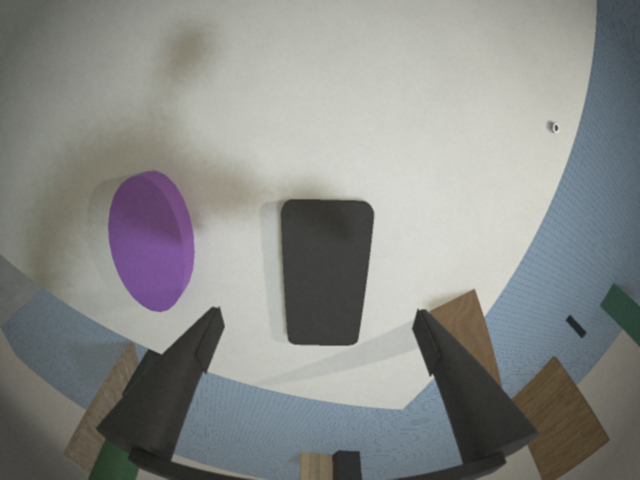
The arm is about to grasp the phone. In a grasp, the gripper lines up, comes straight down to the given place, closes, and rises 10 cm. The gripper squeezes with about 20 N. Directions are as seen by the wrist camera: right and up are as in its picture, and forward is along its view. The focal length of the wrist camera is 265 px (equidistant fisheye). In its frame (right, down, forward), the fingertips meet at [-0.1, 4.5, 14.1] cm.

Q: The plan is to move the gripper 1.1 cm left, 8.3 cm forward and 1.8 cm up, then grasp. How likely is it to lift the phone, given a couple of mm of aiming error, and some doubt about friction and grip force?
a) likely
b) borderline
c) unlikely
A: b

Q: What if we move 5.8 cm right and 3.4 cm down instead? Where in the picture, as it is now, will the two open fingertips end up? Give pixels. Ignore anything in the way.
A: [324, 373] and [487, 357]

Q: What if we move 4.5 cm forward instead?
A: [243, 299] and [393, 301]

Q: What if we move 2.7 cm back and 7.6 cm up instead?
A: [201, 172] and [435, 175]

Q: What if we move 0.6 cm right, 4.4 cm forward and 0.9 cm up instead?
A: [251, 288] and [402, 289]

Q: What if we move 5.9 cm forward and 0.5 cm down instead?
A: [248, 301] and [388, 303]

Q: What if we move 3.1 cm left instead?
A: [176, 312] and [361, 321]
